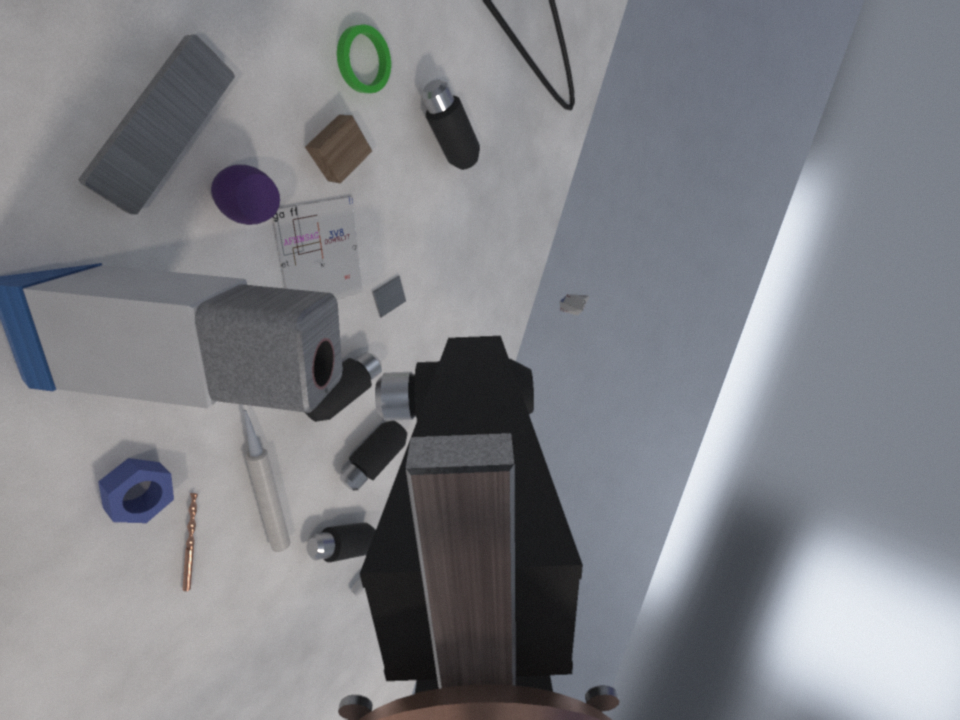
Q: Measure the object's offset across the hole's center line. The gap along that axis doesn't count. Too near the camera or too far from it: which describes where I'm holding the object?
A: Too near the camera.

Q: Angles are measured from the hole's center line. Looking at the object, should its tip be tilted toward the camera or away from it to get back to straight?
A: away

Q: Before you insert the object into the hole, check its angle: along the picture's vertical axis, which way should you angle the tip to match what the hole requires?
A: Up

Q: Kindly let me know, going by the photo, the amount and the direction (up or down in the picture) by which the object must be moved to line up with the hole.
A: Up, 9.6 mm

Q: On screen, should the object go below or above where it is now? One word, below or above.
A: above

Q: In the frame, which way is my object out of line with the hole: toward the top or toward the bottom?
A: bottom
